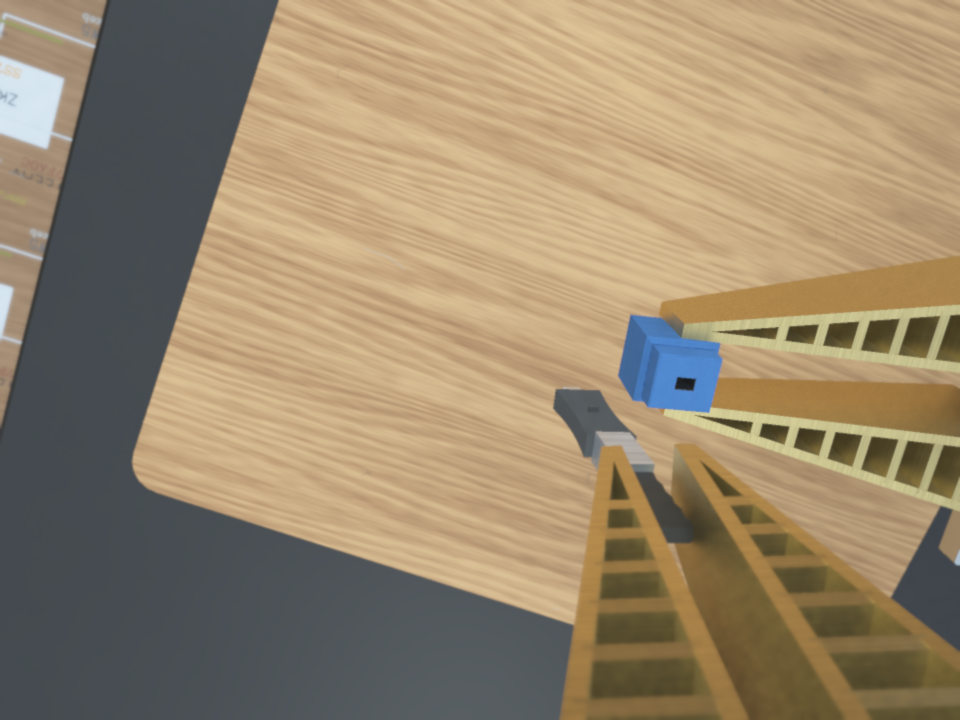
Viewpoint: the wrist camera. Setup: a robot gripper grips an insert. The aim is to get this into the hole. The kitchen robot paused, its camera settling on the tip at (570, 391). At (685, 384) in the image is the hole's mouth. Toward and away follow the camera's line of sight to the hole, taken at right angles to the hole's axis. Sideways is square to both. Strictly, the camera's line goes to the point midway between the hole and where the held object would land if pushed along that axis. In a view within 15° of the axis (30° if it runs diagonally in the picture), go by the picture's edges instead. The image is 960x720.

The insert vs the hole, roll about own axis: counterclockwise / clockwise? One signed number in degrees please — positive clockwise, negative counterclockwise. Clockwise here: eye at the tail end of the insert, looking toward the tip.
-2

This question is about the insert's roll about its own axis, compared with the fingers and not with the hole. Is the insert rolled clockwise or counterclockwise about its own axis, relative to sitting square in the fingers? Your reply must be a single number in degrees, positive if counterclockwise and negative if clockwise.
-7
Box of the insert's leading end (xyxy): [562, 386, 579, 396]
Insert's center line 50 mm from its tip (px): (646, 497)
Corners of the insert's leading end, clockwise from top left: (563, 386), (579, 386), (578, 396), (562, 395)
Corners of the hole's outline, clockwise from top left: (677, 377), (695, 379), (692, 390), (675, 389)
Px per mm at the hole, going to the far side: 3.8
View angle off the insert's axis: 27°
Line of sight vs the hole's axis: 29°
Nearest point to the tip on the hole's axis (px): (686, 385)
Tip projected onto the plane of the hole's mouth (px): (570, 390)
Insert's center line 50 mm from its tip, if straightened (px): (622, 505)
